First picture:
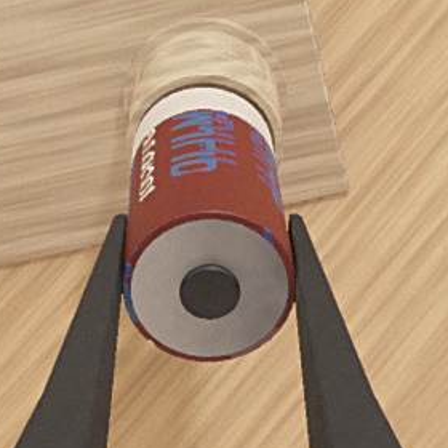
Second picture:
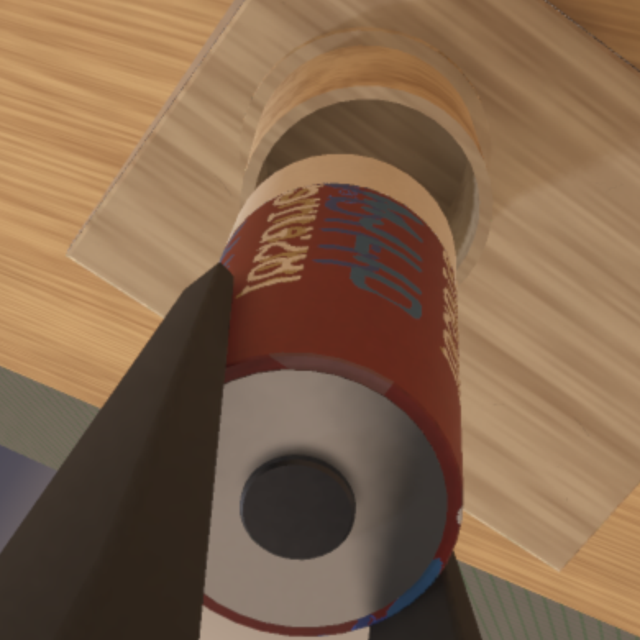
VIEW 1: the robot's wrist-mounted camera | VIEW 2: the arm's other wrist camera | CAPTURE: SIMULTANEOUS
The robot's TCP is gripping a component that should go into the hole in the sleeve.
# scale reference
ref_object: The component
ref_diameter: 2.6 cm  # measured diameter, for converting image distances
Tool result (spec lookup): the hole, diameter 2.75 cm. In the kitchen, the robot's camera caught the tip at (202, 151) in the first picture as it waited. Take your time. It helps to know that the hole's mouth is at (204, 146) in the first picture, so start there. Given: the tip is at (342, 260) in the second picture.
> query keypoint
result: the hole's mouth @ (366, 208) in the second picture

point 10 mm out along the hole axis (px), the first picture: (204, 171)
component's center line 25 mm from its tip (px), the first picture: (205, 213)
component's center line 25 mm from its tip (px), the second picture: (324, 359)
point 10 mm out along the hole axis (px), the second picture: (367, 237)
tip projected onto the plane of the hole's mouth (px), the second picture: (343, 230)
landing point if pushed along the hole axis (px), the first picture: (202, 128)
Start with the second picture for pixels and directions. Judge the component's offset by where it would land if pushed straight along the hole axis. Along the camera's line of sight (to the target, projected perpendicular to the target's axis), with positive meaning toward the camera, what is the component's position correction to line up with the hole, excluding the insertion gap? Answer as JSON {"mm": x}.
{"mm": 2.9}
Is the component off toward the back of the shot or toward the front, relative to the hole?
Toward the back
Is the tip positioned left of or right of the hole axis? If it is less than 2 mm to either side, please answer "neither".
left
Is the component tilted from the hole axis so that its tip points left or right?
right
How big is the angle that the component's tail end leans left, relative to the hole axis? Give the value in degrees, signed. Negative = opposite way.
3.3
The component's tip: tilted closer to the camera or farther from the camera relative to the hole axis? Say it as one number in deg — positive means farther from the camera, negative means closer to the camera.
-0.9
